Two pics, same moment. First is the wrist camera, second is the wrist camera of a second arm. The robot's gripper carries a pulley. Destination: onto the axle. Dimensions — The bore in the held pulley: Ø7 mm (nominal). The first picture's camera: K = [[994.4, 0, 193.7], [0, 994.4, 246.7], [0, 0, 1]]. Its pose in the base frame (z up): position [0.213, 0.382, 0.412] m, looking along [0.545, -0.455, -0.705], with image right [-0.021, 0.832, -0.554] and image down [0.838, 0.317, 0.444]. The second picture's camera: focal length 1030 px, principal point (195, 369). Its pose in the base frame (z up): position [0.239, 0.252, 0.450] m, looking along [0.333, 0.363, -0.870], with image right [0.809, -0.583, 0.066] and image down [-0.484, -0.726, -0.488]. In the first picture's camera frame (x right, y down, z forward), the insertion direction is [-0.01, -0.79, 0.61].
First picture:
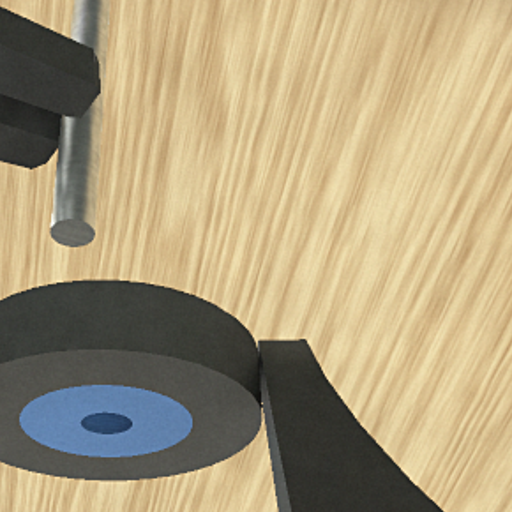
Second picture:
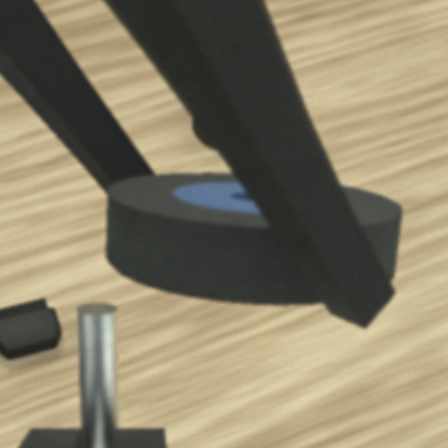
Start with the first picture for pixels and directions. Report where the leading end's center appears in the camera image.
(109, 356)

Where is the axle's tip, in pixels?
(72, 233)

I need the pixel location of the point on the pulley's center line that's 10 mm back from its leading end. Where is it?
(106, 422)

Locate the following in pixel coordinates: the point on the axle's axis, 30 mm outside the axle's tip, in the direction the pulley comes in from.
(53, 464)

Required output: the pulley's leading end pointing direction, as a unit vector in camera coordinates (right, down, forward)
[-0.01, -0.83, 0.56]

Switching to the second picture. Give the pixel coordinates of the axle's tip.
(97, 308)

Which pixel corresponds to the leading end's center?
(249, 266)

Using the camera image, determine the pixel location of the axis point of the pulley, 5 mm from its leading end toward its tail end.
(251, 232)

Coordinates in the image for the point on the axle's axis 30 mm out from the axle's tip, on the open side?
(90, 73)

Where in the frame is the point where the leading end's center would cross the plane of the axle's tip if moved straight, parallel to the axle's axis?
(248, 274)

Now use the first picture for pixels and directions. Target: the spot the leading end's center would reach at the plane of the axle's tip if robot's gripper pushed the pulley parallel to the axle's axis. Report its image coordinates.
(109, 348)

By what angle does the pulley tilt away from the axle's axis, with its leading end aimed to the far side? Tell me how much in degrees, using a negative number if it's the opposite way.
-3

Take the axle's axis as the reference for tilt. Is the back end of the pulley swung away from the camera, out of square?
Yes

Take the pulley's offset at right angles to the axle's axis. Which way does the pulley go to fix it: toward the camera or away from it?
Toward the camera, 26 mm.
